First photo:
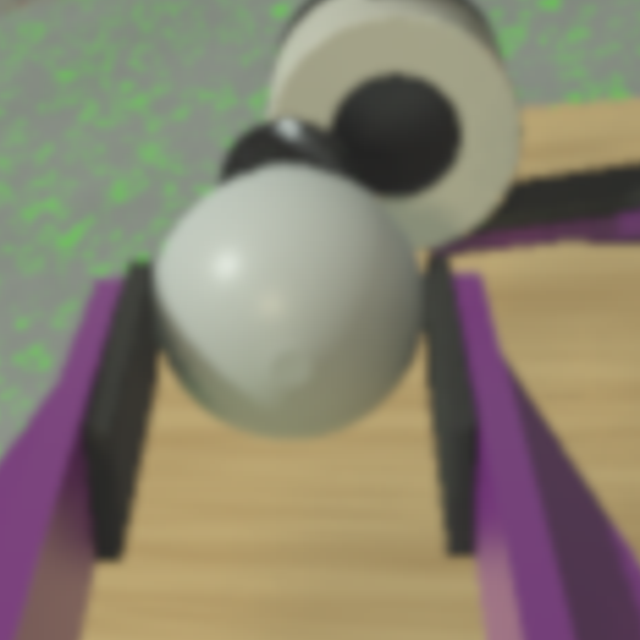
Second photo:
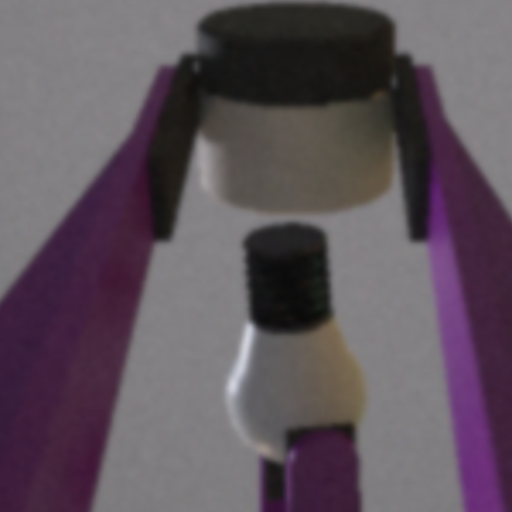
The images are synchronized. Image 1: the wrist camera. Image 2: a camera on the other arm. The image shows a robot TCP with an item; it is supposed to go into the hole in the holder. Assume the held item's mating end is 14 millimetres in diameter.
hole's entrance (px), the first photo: [395, 136]
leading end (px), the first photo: [286, 178]
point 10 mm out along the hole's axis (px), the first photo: [399, 166]
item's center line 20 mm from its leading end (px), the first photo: [288, 260]
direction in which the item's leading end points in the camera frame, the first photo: [-0.04, -0.44, 0.89]
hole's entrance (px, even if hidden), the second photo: [297, 181]
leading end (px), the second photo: [284, 236]
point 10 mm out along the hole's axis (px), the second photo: [297, 244]
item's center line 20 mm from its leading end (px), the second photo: [293, 348]
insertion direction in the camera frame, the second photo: [0.00, -0.97, -0.24]
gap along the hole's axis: 13 mm
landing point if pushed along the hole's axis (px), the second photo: [283, 156]
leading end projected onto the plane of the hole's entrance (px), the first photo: [289, 137]
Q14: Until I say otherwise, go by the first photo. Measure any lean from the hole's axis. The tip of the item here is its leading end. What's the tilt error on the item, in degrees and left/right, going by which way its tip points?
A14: 2° left
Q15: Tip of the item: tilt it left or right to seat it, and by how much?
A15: Right by 2°
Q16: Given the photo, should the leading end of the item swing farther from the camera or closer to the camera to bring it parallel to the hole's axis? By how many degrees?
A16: 3° farther
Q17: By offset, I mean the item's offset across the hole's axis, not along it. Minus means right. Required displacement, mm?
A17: -11 mm
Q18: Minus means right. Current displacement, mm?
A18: 11 mm
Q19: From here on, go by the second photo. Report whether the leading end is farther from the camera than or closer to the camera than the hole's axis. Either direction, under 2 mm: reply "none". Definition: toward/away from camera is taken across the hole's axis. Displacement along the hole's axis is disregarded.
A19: farther
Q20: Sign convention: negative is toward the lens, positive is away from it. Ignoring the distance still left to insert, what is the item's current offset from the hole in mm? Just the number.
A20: 11
